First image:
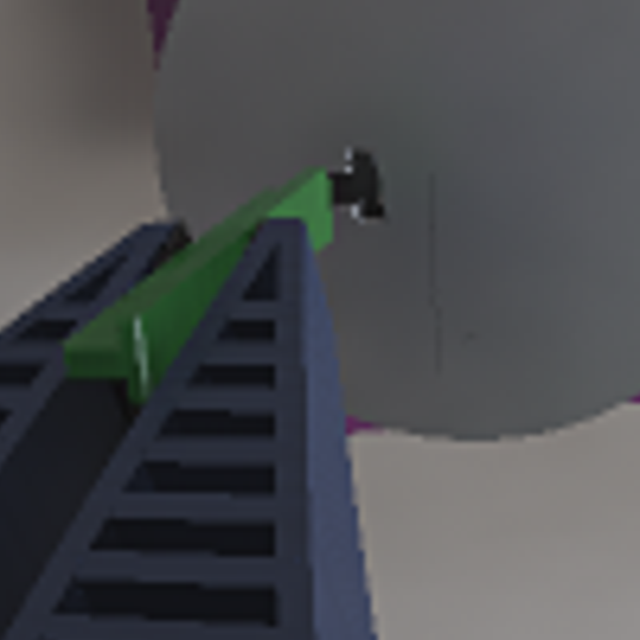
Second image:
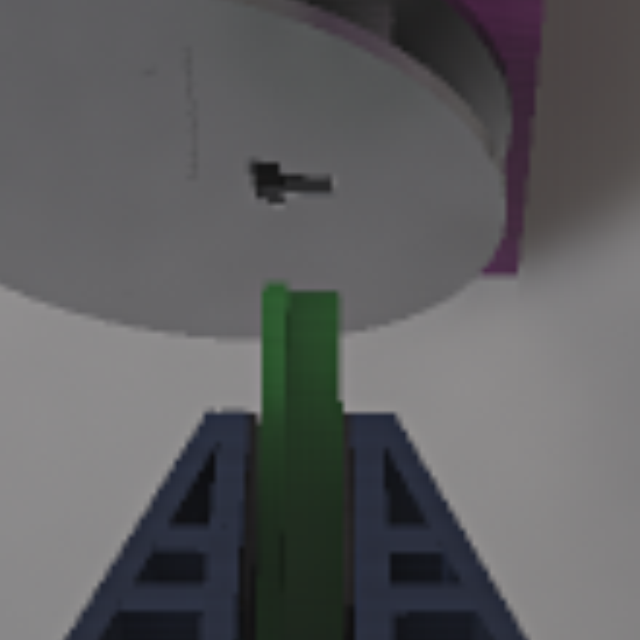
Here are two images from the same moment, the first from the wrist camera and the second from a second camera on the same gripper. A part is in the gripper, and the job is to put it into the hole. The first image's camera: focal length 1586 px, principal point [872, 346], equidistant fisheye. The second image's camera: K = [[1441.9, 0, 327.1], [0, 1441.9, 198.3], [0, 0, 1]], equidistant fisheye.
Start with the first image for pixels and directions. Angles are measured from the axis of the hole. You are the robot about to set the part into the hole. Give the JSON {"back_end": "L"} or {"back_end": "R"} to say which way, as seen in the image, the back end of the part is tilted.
{"back_end": "L"}
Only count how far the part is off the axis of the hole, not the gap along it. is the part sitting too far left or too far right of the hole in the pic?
too far left
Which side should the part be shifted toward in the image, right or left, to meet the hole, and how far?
Right, 2.4 mm
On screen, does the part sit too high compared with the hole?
Yes
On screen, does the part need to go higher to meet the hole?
No
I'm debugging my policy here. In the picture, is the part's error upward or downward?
Upward
